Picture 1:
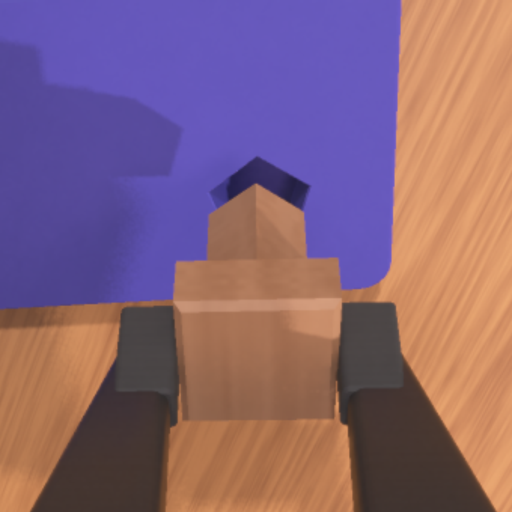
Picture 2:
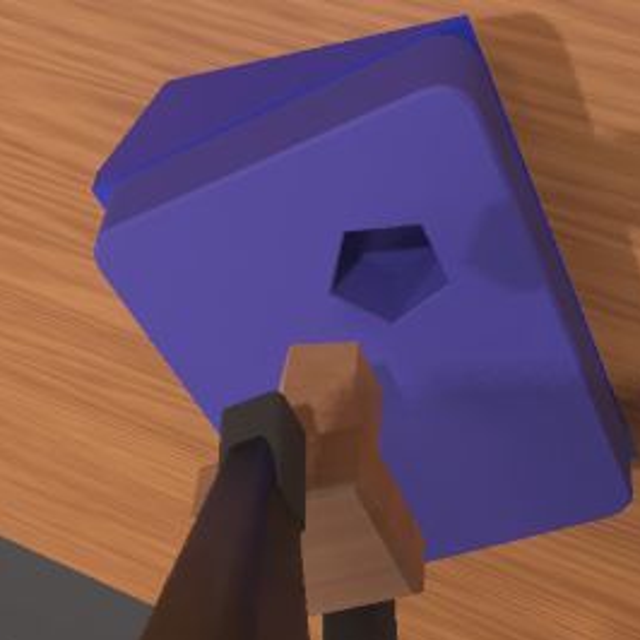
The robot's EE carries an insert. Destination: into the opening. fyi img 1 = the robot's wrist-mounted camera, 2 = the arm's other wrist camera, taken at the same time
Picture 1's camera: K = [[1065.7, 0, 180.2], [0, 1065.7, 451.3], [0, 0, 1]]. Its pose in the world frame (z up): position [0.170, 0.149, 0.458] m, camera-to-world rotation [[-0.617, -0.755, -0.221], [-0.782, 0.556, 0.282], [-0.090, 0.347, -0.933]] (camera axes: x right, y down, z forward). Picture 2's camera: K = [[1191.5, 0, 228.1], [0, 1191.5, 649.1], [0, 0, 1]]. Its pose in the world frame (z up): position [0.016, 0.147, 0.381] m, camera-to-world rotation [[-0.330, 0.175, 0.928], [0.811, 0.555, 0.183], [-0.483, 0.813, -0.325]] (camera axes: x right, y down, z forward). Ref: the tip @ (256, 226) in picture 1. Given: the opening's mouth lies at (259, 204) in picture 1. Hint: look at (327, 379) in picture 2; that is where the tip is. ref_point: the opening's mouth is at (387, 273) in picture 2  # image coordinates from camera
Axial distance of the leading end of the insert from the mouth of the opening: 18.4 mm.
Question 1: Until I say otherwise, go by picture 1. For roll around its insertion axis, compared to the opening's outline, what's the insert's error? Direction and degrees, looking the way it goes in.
Clockwise 3°
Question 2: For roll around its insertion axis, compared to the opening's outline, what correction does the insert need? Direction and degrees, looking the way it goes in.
Counterclockwise 3°
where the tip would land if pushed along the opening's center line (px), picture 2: (337, 293)
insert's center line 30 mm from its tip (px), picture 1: (257, 356)
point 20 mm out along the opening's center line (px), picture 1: (260, 274)
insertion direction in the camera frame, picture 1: [0.05, -0.72, 0.70]
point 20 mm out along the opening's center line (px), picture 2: (380, 369)
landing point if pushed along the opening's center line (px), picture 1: (256, 163)
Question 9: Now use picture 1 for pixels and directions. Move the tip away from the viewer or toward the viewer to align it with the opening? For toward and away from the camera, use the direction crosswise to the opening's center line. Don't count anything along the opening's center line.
away
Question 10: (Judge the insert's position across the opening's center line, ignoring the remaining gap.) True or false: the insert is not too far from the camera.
True
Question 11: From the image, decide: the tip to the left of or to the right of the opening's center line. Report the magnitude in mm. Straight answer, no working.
left, 0.6 mm
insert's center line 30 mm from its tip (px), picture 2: (310, 547)
